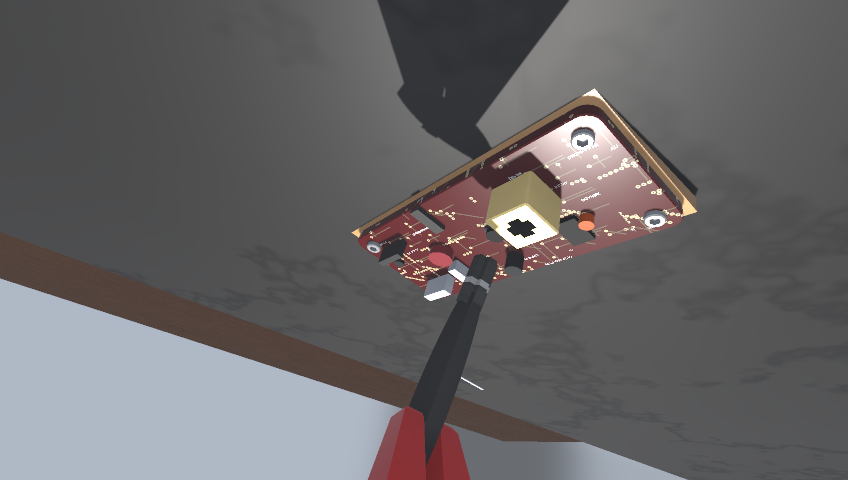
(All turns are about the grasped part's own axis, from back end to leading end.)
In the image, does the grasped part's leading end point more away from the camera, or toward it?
Away
